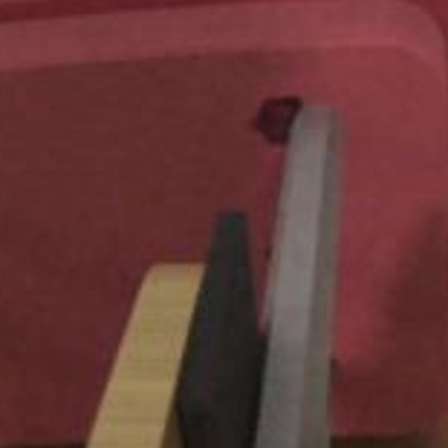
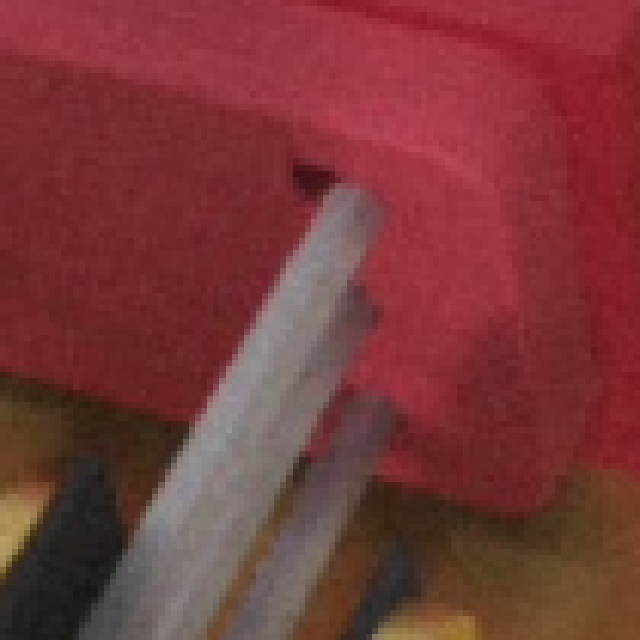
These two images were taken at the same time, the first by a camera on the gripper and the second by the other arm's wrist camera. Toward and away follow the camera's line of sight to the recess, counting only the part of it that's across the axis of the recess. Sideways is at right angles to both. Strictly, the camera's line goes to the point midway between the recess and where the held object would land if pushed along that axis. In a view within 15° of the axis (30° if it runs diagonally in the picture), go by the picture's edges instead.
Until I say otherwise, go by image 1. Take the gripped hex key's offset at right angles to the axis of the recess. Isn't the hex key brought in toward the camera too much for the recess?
Yes

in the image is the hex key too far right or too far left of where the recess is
too far right
